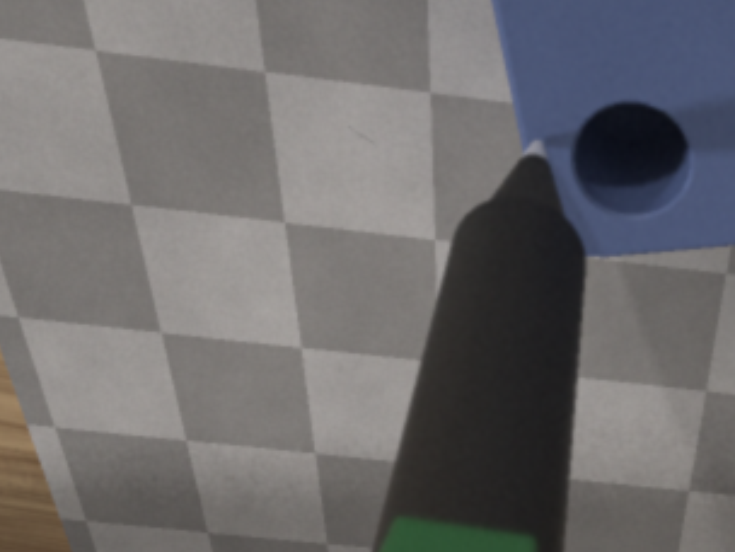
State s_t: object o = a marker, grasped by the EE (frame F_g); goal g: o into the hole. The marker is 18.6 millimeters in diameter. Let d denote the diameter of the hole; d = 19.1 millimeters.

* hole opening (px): [632, 162]
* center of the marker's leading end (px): [538, 145]
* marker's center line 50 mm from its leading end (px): [511, 303]
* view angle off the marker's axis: 23°
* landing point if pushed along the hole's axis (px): [538, 142]
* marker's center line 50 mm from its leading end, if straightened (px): [502, 318]
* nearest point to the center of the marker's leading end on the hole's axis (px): [632, 165]
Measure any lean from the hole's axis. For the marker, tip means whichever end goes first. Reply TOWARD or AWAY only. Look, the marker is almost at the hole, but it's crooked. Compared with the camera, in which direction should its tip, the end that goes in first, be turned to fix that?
TOWARD
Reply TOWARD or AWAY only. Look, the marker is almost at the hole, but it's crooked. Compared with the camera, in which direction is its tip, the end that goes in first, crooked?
AWAY
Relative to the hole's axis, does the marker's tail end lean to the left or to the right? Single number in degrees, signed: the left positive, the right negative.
-1
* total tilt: 3°
